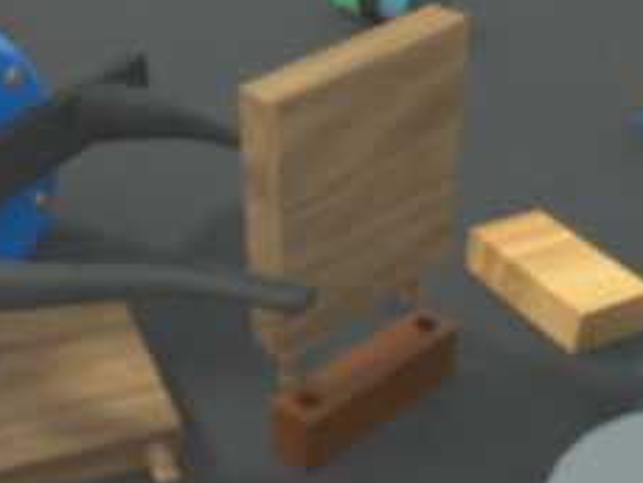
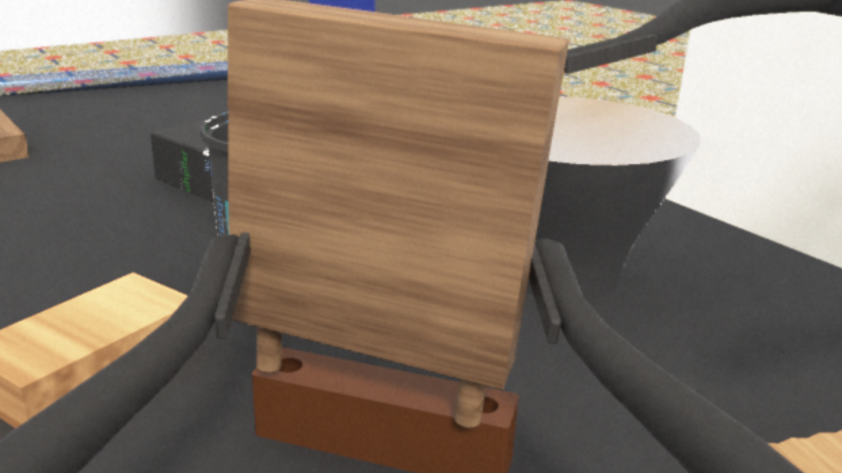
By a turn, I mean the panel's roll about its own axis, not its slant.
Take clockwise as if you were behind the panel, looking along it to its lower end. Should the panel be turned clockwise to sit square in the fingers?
No
